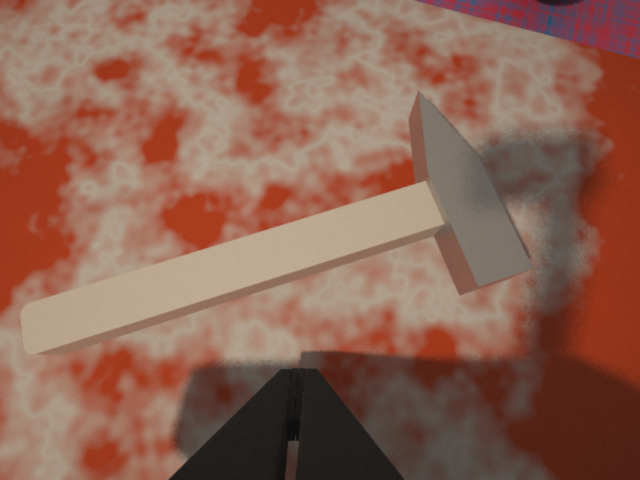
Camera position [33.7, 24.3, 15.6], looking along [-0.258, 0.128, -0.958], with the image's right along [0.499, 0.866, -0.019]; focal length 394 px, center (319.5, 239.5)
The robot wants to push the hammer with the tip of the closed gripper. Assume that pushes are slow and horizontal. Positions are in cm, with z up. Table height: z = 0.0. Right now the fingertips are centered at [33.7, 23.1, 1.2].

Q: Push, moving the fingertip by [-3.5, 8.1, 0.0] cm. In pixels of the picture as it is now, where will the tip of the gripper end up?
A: [435, 188]

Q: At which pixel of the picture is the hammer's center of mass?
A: [434, 212]

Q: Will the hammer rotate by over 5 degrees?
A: Yes.
